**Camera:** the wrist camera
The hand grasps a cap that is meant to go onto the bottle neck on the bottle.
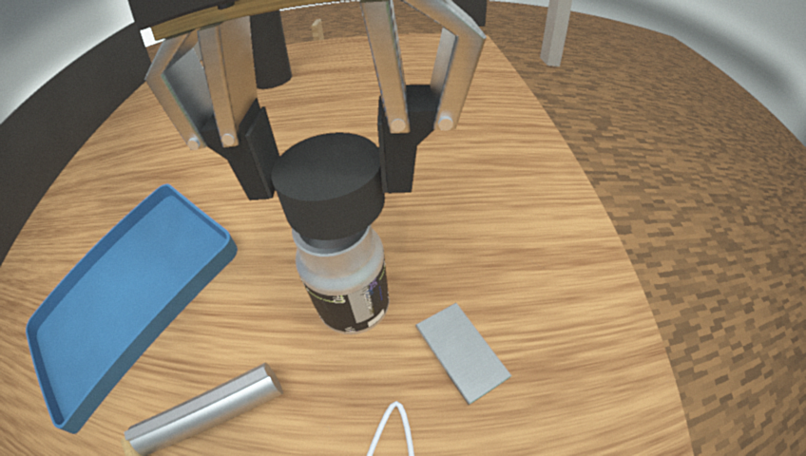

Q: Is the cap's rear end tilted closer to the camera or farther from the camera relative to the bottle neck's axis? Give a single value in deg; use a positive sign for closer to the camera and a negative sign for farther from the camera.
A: -1
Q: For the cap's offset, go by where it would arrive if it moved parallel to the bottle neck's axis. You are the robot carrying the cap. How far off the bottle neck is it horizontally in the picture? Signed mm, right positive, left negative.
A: +4.1 mm
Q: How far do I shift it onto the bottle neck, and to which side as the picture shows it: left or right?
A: 4.1 mm to the left
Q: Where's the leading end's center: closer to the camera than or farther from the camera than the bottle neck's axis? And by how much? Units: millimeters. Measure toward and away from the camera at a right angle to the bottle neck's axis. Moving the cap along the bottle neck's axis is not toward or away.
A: Closer, 1.5 mm
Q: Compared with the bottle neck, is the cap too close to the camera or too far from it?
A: Too close
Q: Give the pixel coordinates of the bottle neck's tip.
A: [330, 222]
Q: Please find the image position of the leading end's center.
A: [334, 201]
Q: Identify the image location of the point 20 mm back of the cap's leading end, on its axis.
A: [326, 165]
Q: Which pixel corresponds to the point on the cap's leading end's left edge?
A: [285, 214]
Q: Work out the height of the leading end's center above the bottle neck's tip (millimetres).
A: 13.8 mm
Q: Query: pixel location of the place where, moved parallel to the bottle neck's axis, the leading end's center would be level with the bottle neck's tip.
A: [339, 222]
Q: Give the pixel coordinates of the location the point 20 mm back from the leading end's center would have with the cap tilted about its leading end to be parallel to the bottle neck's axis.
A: [326, 165]
